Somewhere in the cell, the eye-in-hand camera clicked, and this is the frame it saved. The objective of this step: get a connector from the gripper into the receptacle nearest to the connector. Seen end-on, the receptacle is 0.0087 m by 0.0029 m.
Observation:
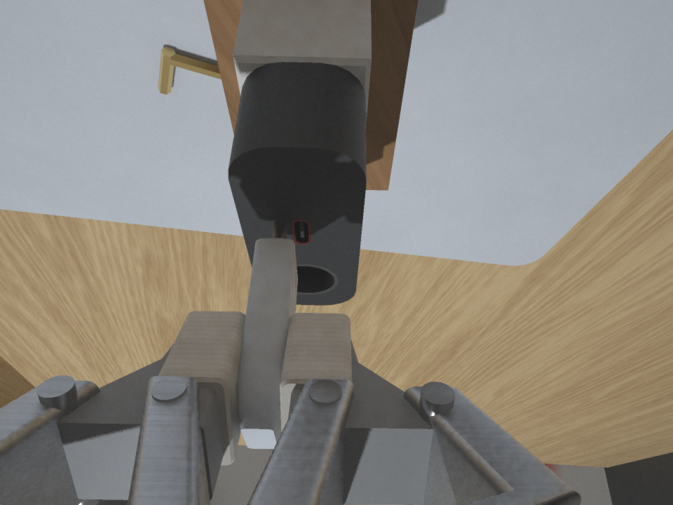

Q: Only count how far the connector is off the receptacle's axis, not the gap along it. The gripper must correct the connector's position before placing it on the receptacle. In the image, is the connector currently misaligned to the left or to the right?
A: To the left
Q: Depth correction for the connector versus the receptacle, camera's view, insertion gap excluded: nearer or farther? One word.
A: farther
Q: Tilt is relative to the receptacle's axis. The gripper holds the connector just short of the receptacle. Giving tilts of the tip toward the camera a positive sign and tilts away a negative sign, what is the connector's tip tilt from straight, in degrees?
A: -7°
